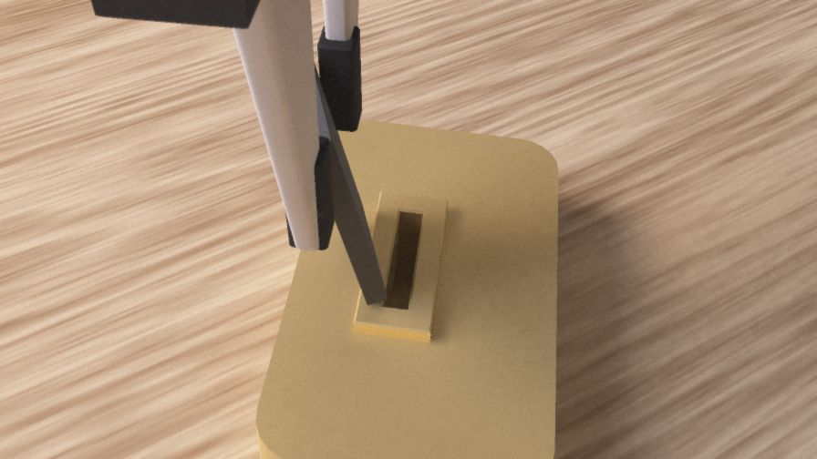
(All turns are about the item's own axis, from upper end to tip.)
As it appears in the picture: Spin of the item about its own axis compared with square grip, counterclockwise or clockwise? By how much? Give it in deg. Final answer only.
counterclockwise, 19.5°
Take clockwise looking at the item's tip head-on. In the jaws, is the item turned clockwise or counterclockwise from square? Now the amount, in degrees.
clockwise, 19.5°
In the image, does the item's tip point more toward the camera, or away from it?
away
